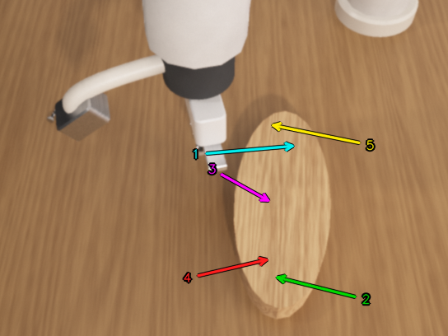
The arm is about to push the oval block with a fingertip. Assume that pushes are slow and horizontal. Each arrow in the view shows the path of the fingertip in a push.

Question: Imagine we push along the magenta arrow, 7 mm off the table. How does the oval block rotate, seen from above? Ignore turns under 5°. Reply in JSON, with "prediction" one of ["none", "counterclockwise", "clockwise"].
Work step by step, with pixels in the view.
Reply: The push goes from (221, 174) to (268, 200).
In the view, it goes mostly right.
The center of mass is at (281, 205).
The push's line passes through the center of mass.
Pushing right, through the center of mass, slides it with almost no turn.
Answer: {"prediction": "none"}
